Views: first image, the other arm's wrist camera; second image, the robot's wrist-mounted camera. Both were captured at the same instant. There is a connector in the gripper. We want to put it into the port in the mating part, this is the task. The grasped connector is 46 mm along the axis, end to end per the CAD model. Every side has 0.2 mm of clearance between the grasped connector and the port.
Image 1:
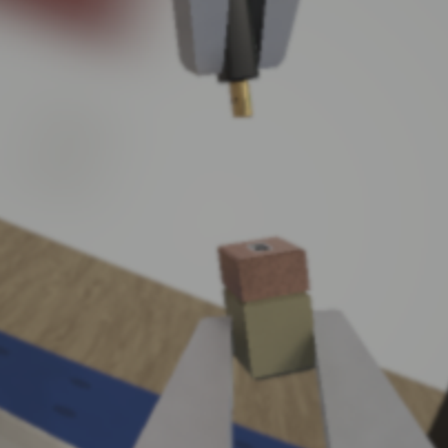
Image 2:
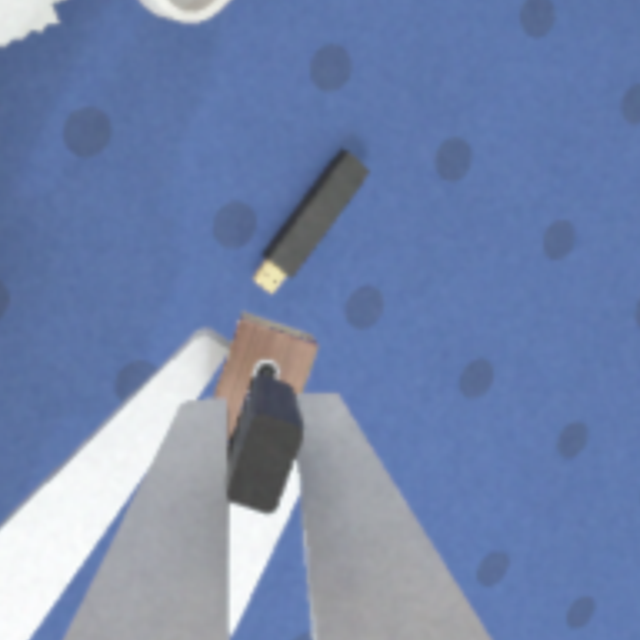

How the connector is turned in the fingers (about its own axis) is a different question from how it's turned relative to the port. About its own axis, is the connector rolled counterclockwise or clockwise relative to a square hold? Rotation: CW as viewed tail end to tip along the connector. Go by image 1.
clockwise
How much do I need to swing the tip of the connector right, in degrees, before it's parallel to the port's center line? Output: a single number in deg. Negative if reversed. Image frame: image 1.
0
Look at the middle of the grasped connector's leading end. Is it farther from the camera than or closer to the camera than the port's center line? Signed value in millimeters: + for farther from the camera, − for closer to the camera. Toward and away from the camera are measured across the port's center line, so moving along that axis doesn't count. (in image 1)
-0.1
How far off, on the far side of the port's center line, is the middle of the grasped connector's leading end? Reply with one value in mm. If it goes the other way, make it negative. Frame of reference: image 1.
-0.1
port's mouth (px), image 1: (259, 247)
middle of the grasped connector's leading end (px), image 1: (242, 117)
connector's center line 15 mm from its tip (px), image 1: (232, 39)
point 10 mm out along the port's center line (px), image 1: (253, 196)
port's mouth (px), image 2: (260, 388)
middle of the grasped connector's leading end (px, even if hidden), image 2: (261, 409)
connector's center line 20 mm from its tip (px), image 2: (262, 430)
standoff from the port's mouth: 25.5 mm
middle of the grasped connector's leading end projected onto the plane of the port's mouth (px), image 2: (260, 389)
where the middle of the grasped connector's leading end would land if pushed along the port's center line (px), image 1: (259, 247)
